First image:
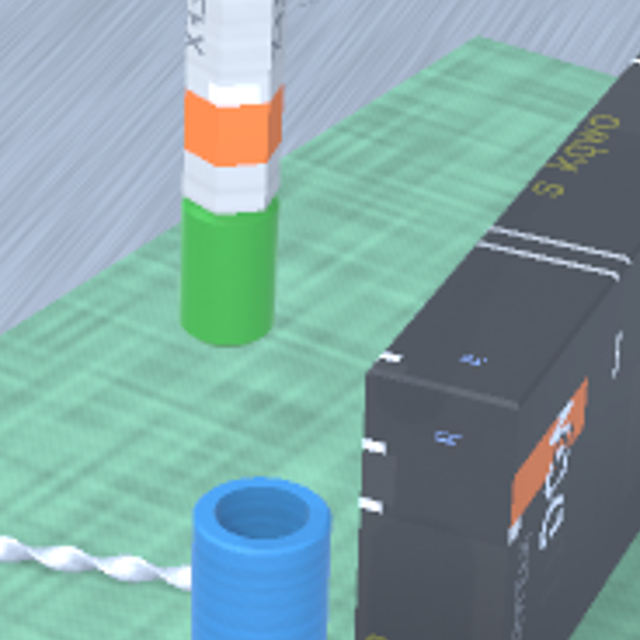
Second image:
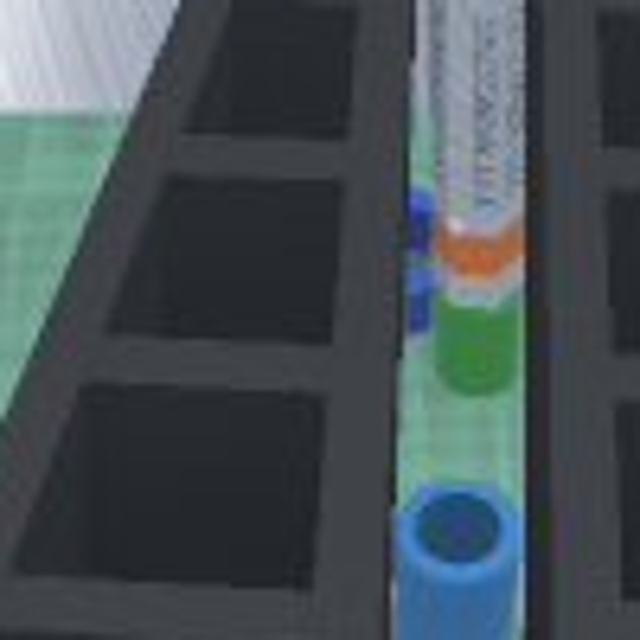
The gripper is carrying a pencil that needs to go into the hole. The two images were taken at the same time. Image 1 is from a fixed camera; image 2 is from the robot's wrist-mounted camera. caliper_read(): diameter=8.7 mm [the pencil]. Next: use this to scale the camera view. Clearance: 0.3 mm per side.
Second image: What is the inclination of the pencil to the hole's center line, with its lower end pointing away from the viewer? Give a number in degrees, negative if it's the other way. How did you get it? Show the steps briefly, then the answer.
If it were straight, the pencil would be seen about 37° from end-on
It's seen about 38° from end-on
Its upper end leans 38 - 37 = 1° away from the viewer, so its lower end points toward the viewer
Answer: -1
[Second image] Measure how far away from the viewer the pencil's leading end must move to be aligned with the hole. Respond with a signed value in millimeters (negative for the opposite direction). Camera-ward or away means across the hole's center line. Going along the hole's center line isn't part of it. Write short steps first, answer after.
The second image: lower end at (477, 369), hole at (458, 528)
The first image: lower end at (226, 328), hole at (262, 512)
Let g be the gap along the axis, d the offset away from the second image's camera, and s the offset to the right in the second image
s ≈ 0.9 mm
In the second image it looks 15.9 mm out along the axis: 0.56 g + 0.83 d = 15.9
In the first image it looks 16.7 mm out along the axis: 0.84 g - 0.42 d + 0.36 s = 16.7
Solving: g = 21.7 mm, d = 4.5 mm
Answer: -4.5
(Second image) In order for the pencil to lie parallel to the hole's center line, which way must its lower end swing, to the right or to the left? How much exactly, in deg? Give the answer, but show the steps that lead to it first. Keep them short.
Lower end at (477, 369)
30 mm back along its center line: (478, 164)
If it were straight, that would be at (489, 168)
The difference has a component of 11.4 px to the left
At about 11.09 px/mm, that's 11.4 / 11.09 = 1.0 mm
Its upper end leans asin(1.0 / 30) = 2° that way, so its lower end points to the right
Answer: left, 2 degrees
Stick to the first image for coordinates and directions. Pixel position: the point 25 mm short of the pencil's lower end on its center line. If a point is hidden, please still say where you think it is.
(234, 81)
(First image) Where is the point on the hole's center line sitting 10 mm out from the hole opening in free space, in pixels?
(264, 423)
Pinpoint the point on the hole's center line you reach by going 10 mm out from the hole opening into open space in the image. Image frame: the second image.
(461, 473)
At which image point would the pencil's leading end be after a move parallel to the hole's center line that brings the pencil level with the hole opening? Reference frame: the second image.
(469, 493)
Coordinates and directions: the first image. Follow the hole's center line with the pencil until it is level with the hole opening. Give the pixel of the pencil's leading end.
(223, 528)
